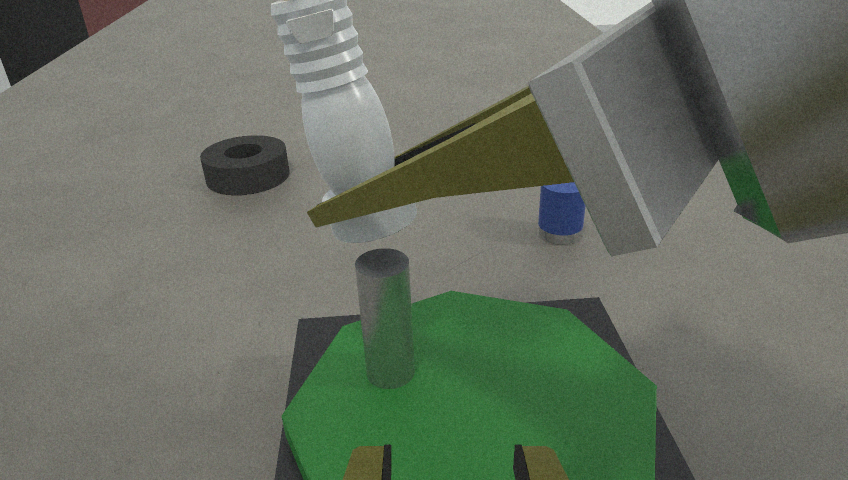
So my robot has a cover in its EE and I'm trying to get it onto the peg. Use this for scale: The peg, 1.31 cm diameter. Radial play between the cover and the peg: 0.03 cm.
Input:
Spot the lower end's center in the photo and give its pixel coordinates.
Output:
(375, 222)
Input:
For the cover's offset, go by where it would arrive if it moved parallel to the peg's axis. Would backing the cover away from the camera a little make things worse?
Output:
Yes
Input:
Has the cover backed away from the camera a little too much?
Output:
Yes
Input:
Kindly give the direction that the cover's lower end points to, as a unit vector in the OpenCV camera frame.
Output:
[0.23, 0.87, 0.44]
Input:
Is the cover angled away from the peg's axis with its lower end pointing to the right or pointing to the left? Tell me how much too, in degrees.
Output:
11 deg right
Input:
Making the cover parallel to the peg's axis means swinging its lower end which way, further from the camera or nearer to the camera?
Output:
further
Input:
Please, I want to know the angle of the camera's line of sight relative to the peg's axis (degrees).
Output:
57
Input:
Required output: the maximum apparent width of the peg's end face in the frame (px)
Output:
54
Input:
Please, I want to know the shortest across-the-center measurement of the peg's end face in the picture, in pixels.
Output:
29
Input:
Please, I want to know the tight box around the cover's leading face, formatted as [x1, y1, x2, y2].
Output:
[333, 202, 417, 243]
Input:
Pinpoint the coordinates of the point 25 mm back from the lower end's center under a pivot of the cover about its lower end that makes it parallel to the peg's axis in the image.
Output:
(367, 128)
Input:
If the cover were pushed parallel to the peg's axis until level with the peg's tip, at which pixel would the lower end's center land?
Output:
(376, 238)
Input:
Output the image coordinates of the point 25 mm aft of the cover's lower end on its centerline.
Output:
(346, 128)
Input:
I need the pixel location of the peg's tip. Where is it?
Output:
(382, 262)
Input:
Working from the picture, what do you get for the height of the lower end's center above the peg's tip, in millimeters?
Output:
4.9
